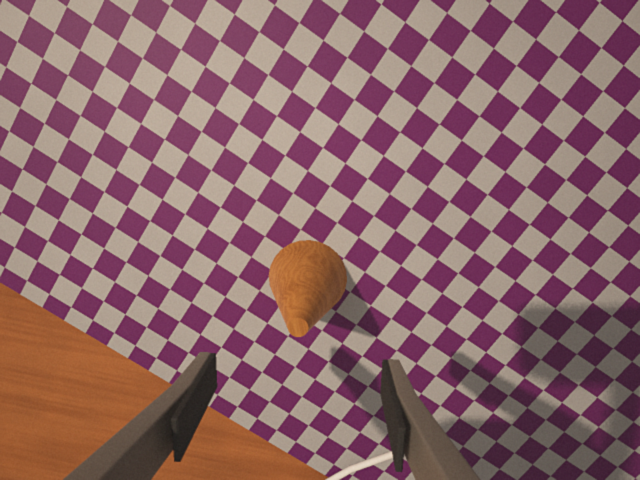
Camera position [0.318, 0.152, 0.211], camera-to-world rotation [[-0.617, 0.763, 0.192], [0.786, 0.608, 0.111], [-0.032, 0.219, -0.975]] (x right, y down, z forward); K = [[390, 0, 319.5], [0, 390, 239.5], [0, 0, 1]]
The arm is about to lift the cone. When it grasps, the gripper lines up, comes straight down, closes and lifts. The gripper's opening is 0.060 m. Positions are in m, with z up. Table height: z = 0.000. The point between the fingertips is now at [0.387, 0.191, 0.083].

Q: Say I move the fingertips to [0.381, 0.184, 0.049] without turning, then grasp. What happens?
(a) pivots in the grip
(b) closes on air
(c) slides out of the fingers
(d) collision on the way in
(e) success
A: e

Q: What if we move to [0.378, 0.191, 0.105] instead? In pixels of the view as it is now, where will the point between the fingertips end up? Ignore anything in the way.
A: [309, 392]

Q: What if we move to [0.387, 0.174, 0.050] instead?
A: [273, 310]

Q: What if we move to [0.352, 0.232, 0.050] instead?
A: [426, 328]

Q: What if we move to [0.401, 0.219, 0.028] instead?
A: [333, 362]

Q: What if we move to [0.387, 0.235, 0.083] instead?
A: [391, 439]

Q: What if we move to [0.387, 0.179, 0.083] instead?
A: [271, 353]

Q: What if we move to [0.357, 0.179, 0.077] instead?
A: [323, 287]
